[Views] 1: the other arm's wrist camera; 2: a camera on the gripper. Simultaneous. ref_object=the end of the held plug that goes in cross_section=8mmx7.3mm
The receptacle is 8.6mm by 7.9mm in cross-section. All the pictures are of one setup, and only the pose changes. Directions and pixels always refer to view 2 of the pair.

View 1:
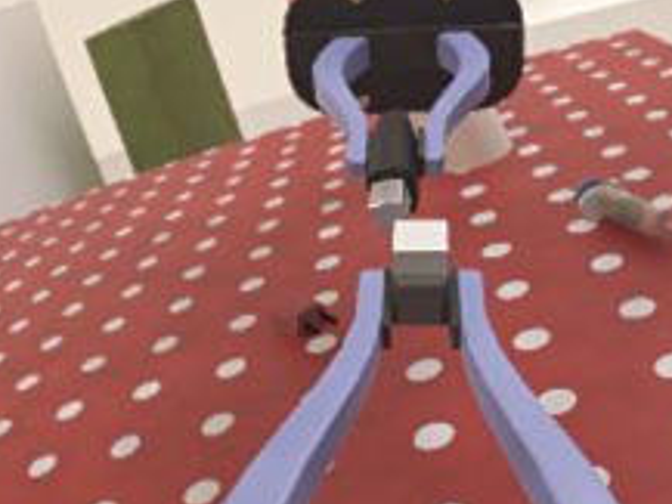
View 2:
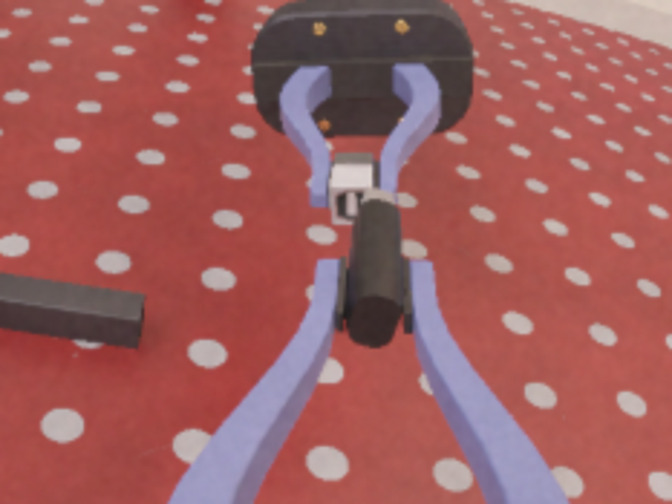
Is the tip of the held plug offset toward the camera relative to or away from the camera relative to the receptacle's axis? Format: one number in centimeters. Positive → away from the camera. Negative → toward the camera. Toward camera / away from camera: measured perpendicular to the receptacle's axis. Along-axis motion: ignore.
-0.40
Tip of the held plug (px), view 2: (376, 202)
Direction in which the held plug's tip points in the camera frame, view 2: [0.03, -0.50, 0.86]

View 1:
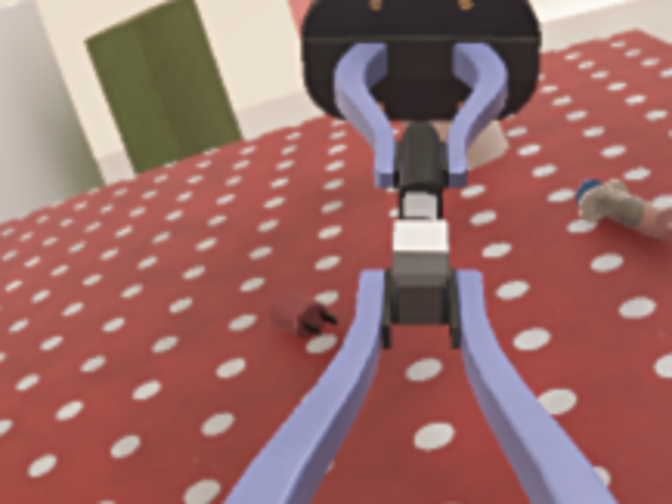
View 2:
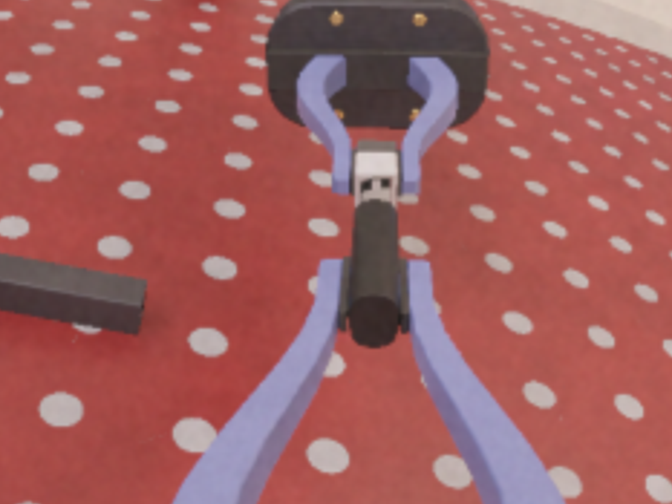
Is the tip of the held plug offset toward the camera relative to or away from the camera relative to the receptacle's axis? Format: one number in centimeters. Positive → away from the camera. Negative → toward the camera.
0.00
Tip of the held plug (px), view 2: (375, 202)
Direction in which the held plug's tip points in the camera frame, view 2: [0.03, -0.50, 0.86]

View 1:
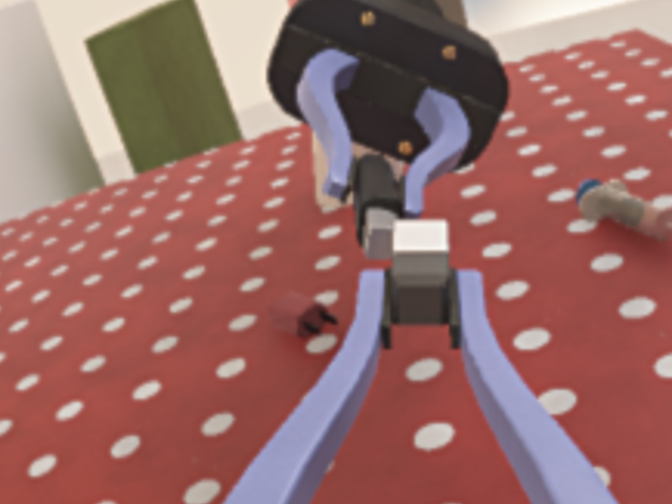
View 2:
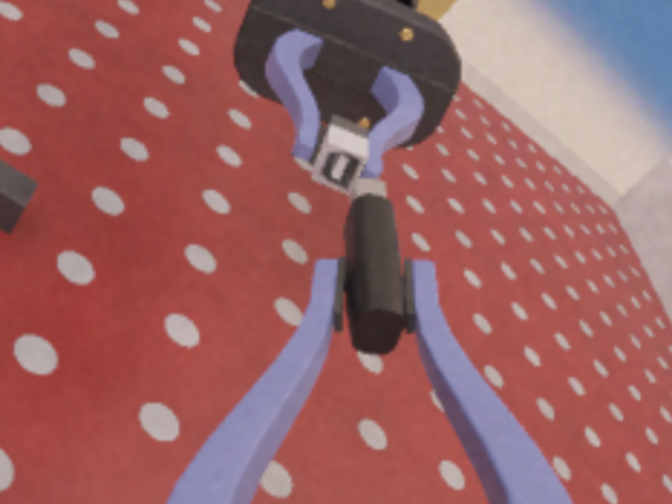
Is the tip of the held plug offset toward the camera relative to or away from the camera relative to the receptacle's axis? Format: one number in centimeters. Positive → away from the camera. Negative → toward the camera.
0.45
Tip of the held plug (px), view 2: (366, 191)
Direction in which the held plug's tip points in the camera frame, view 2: [-0.03, -0.60, 0.80]

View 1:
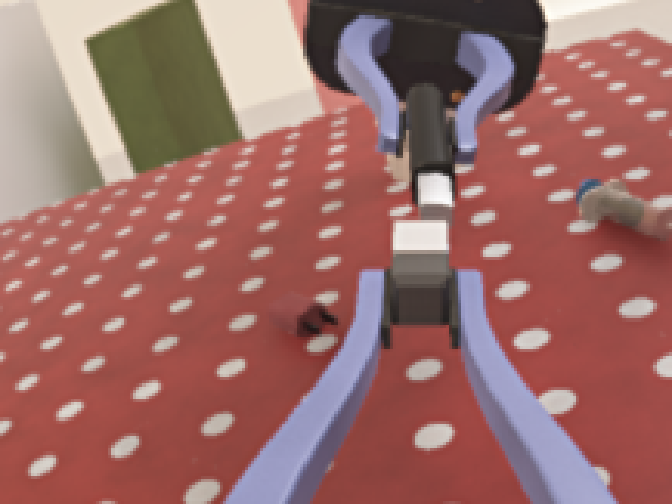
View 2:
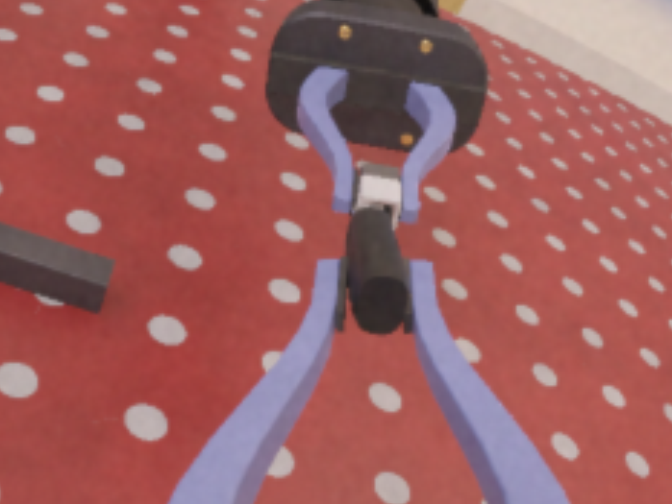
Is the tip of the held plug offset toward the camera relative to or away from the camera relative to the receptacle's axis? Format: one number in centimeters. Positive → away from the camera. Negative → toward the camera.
-0.32
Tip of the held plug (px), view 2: (365, 219)
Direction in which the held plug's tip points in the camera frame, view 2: [-0.05, -0.36, 0.93]

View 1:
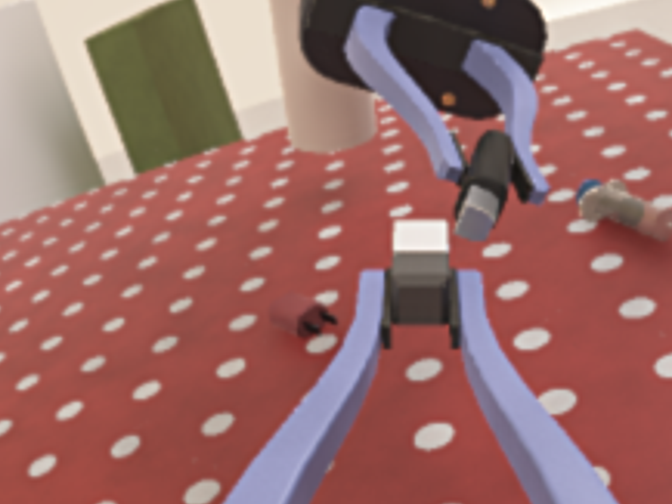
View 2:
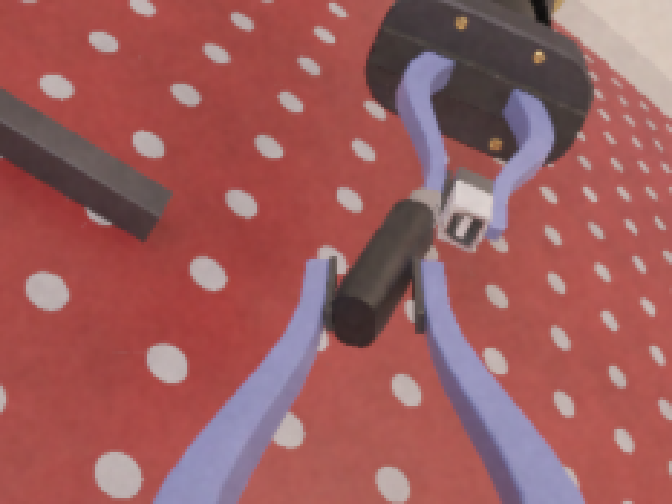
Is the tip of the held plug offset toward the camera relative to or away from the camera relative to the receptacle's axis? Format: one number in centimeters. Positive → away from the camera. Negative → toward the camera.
-0.66
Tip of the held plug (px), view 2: (427, 202)
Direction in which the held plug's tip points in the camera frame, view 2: [0.36, -0.50, 0.79]

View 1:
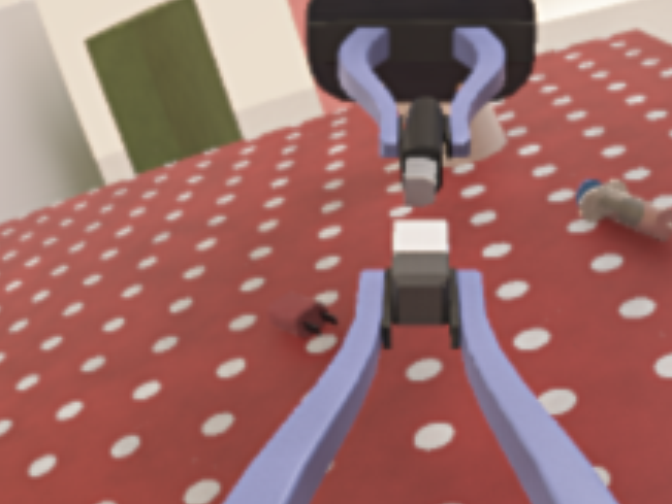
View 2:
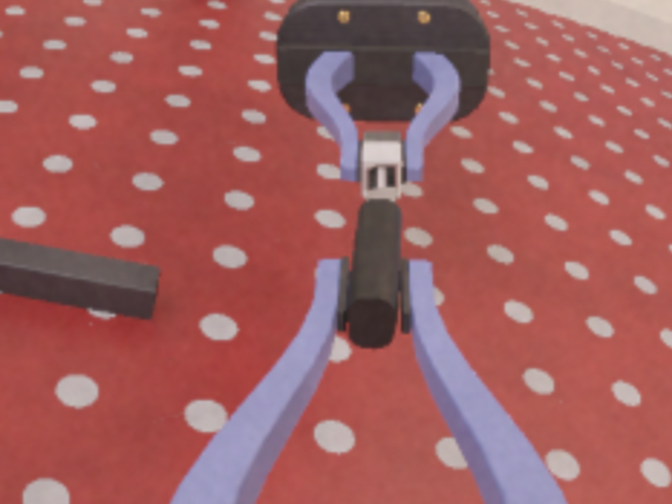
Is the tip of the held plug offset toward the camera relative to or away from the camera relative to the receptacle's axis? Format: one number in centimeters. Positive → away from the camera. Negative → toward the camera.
-0.31
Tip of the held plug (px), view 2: (381, 200)
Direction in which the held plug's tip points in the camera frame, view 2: [0.07, -0.52, 0.85]
